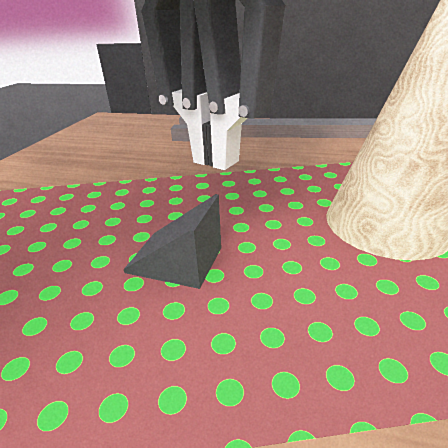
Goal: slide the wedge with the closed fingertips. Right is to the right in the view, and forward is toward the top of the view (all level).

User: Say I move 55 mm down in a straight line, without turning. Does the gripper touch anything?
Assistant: Yes
